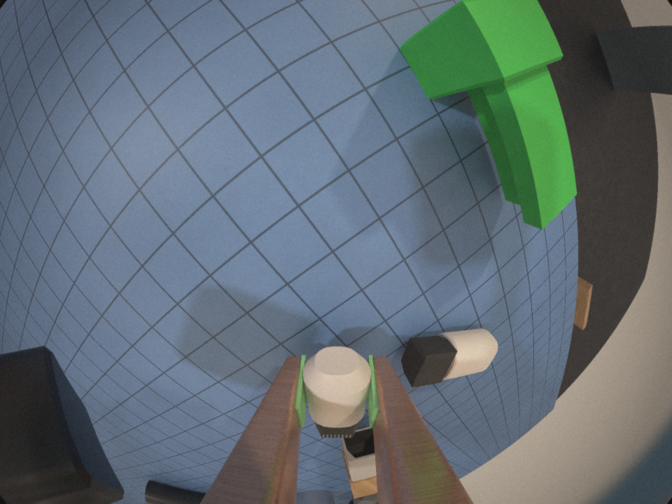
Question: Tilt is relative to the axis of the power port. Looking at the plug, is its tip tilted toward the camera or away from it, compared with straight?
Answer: away

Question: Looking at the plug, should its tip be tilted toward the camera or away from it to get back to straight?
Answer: toward

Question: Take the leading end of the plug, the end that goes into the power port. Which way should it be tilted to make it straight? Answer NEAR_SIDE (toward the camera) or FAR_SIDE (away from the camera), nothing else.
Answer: NEAR_SIDE

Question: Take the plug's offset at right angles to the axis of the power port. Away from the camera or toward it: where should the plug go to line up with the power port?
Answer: Away from it

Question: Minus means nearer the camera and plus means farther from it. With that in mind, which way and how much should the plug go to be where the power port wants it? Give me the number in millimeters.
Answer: +1.0 mm

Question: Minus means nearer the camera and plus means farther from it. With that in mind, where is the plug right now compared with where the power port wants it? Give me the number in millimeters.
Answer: -1.0 mm

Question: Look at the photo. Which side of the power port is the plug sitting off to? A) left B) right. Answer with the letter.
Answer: A

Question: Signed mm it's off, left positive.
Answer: 11.0 mm

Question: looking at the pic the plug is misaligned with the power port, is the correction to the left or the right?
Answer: to the right

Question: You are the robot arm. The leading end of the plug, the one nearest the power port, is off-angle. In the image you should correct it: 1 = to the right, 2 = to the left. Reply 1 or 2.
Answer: 1

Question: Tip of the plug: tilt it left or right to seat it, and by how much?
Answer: Right by 6°

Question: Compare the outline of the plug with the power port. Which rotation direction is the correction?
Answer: Counterclockwise

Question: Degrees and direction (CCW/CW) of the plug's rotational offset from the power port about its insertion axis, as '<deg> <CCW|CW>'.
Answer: 12 CW
